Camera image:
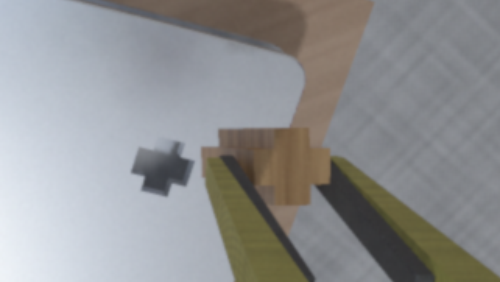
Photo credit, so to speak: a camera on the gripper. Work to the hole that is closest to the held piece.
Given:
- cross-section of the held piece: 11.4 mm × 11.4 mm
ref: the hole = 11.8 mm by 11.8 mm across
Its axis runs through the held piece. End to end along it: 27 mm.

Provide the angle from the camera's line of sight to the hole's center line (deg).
21.0°
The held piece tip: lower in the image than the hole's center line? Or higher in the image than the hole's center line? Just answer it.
higher
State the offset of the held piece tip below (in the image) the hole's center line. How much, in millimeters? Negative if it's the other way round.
-10.6
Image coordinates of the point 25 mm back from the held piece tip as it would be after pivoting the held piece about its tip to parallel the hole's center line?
x=277, y=212
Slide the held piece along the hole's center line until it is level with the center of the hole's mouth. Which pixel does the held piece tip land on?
x=194, y=115
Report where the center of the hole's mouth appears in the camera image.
x=162, y=167
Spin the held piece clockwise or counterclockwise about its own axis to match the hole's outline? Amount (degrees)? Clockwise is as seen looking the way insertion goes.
clockwise, 15.2°
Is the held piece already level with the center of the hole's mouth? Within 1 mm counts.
no
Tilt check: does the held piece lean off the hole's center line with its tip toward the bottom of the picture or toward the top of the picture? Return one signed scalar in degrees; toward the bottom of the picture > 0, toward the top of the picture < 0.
15.8
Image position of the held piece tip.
x=234, y=161
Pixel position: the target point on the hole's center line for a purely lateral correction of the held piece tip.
x=196, y=220
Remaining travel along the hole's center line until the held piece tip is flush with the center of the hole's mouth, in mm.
30.2 mm
